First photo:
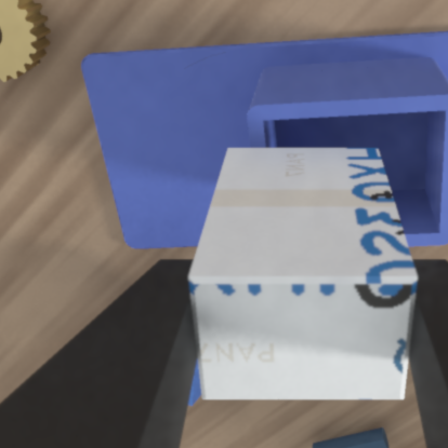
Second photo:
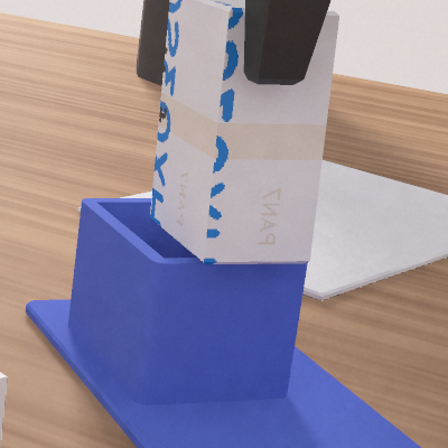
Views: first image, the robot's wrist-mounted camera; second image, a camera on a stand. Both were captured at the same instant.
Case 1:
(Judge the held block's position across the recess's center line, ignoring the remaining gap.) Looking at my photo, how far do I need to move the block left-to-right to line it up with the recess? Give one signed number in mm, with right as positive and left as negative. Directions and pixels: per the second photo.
-8 mm
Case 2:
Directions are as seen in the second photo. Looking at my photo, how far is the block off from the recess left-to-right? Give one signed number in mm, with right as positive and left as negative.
+8 mm
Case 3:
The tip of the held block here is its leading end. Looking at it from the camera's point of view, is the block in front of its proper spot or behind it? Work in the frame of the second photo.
front
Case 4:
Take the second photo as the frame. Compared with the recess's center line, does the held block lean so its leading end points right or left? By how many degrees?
2° right
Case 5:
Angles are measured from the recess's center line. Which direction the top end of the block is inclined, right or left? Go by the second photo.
It is inclined to the left.
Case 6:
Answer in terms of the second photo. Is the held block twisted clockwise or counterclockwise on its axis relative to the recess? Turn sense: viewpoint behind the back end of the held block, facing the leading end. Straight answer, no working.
Clockwise
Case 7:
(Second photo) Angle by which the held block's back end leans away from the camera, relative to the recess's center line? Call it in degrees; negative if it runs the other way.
+1
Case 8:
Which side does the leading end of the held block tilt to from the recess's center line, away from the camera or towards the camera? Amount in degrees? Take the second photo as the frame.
1° towards
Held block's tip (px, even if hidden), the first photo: [302, 195]
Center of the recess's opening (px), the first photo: [355, 179]
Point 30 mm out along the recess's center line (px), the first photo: [363, 255]
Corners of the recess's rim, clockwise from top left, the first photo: [263, 120], [446, 110], [439, 233], [275, 240]
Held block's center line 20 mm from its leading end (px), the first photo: [302, 241]
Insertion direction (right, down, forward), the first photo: [0.03, -0.50, 0.86]
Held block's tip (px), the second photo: [226, 241]
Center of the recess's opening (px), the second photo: [189, 228]
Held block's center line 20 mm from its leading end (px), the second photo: [236, 145]
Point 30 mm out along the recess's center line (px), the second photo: [208, 88]
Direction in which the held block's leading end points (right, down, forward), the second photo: [-0.06, 0.97, 0.22]
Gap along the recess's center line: 1 mm
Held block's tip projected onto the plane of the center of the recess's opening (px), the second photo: [225, 245]
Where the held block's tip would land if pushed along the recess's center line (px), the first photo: [303, 193]
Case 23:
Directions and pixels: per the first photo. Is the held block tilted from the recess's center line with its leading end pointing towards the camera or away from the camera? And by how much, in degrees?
1° away
